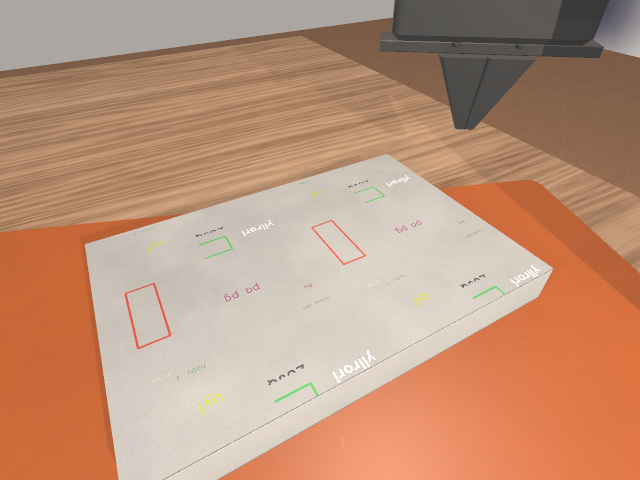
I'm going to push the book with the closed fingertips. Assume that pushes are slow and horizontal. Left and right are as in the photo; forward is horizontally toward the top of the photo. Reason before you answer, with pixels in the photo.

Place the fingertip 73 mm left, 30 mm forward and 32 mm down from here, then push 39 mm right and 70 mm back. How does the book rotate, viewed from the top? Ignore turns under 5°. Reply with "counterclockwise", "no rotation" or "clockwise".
Center of mass: [309, 270]
Path: [348, 149] to [416, 201]
Looking along the push, its line passes 89 mm left of the center of mass.
Pushing on the left turns it clockwise.
Answer: clockwise
